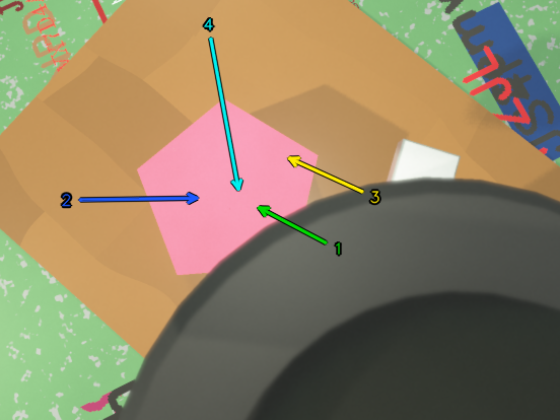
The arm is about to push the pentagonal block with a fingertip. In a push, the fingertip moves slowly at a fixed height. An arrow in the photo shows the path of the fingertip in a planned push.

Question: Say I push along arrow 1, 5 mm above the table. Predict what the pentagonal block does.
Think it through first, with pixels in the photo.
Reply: The push goes from (325, 242) to (259, 207).
In the photo, it goes mostly left.
The center of mass is at (234, 194). Projected to the push's height, it's at (237, 197).
The push's line passes through the center of mass.
Pushing left, through the center of mass, slides it with almost no turn.
Answer: It slides along with almost no turn.
